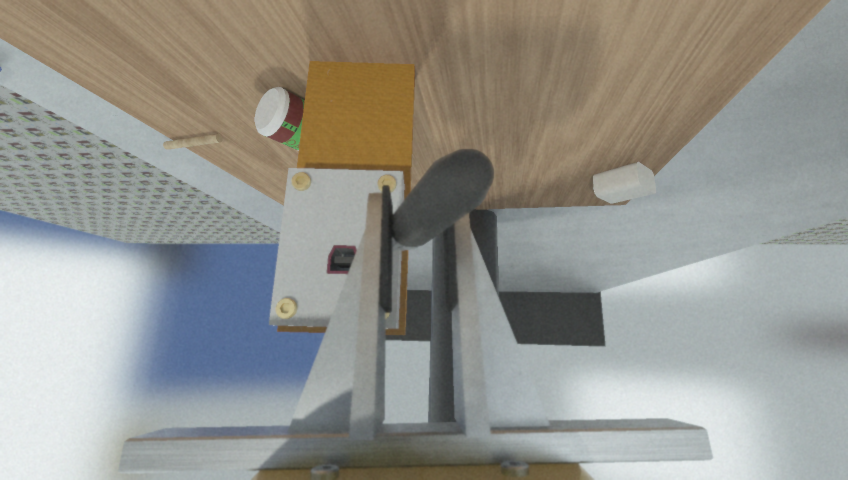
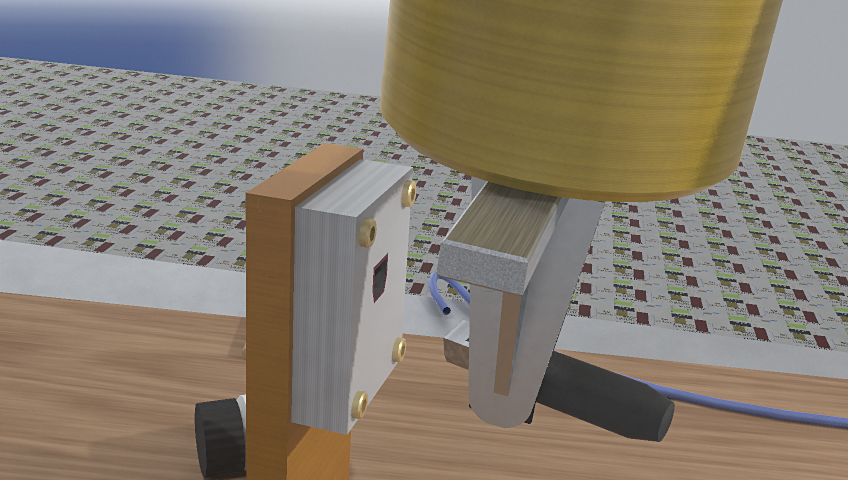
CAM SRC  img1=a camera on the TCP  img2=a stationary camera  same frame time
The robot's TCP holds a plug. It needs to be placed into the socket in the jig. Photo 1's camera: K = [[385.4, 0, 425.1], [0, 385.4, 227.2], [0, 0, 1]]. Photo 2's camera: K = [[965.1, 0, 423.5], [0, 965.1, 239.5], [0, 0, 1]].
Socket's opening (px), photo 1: [343, 259]
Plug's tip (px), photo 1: [399, 238]
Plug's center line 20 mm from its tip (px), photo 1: [420, 218]
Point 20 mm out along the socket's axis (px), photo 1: [330, 247]
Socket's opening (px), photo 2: [379, 278]
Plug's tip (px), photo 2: [452, 341]
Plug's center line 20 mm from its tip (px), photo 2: [532, 371]
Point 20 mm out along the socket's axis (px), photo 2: [458, 293]
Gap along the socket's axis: 24.4 mm
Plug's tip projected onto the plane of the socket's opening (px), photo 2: [349, 321]
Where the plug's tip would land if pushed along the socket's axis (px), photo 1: [403, 254]
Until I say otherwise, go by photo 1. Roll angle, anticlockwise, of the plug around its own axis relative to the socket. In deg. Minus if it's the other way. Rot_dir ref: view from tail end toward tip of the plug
10
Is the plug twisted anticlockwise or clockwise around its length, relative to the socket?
Anticlockwise
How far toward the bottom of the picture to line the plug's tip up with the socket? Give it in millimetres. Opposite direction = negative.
1.9
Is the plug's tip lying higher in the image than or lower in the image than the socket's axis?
Higher
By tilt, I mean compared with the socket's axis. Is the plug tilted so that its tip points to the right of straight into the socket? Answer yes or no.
no
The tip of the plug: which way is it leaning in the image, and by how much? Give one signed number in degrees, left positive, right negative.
17°
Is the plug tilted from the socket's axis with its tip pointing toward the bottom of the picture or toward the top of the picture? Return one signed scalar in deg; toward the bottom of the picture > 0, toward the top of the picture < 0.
1
